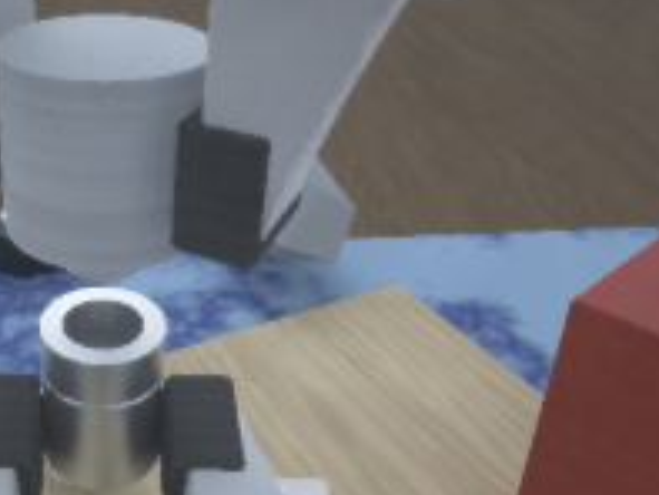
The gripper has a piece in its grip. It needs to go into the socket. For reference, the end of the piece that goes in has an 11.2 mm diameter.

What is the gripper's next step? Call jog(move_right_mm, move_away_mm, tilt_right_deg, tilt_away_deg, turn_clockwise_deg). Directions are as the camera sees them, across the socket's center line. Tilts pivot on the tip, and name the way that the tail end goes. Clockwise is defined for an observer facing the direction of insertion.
jog(0.0, 0.0, 0, 0, 0)
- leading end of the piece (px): (103, 258)
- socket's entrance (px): (102, 323)
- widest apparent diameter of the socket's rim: 83 px
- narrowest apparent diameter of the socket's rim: 50 px
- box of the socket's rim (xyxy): [61, 299, 144, 349]
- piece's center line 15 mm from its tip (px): (103, 152)
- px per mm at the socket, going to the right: 7.3
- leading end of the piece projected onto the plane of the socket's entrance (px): (102, 323)
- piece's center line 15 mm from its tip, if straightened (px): (103, 152)
